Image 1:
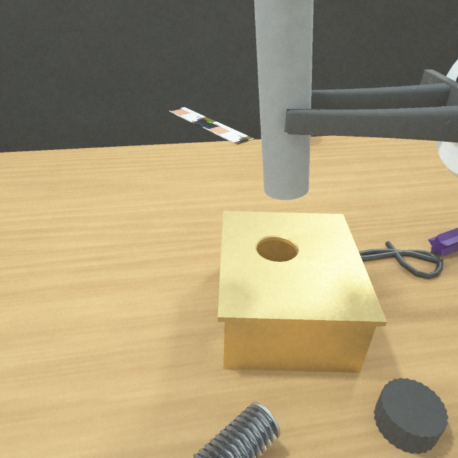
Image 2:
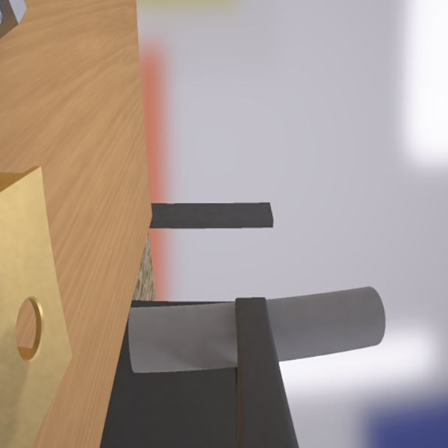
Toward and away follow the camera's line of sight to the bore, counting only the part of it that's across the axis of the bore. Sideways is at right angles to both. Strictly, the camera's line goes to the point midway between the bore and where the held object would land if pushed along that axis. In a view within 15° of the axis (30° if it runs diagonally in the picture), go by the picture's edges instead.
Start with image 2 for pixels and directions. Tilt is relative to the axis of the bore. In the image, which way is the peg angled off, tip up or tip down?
Tip down
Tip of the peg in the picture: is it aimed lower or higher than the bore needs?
lower
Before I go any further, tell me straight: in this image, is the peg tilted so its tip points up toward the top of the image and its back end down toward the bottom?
No
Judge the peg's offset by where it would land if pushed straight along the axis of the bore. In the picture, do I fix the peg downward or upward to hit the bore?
Fix it upward in the picture.
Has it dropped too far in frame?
Yes
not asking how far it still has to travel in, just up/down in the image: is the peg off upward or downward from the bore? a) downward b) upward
a
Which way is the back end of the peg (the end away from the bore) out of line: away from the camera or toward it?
Away from the camera
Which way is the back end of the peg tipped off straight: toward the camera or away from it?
The back end is tipped away from the camera.
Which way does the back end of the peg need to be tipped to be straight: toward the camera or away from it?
The back end needs to be tipped toward the camera.
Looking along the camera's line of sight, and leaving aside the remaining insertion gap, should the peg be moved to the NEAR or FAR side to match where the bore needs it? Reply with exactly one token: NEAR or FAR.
FAR
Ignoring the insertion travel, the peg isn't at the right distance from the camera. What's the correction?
Move it farther from the camera.
